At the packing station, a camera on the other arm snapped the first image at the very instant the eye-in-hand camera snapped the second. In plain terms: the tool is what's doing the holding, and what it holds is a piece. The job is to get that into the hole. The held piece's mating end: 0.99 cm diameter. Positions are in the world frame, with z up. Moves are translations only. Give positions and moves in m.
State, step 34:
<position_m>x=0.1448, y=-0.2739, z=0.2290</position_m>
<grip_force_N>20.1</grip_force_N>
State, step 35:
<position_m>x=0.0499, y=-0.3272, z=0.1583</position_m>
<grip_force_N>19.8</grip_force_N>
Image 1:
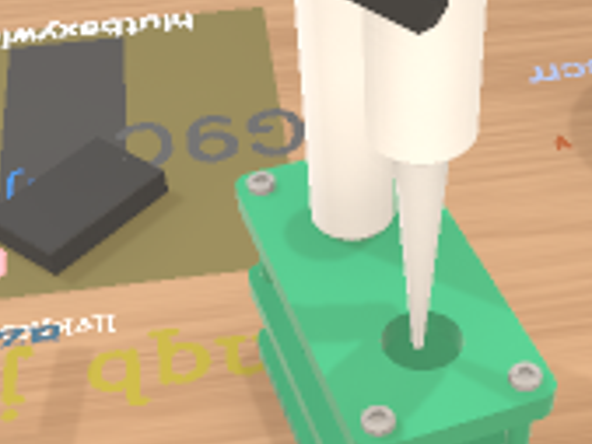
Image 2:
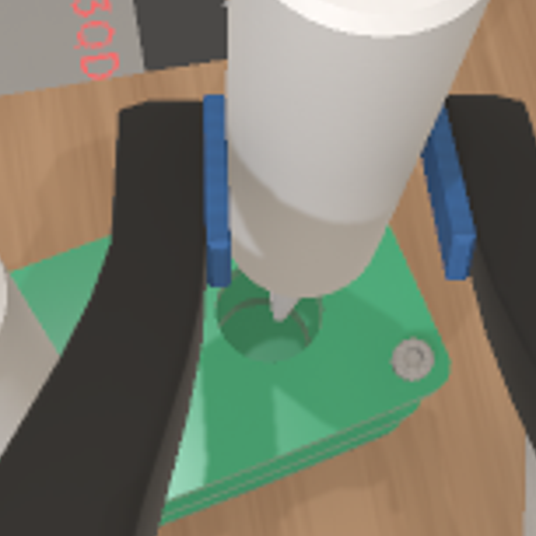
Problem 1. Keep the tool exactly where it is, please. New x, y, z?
x=0.0499, y=-0.3272, z=0.1583

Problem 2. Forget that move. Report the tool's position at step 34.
x=0.1448, y=-0.2739, z=0.2290
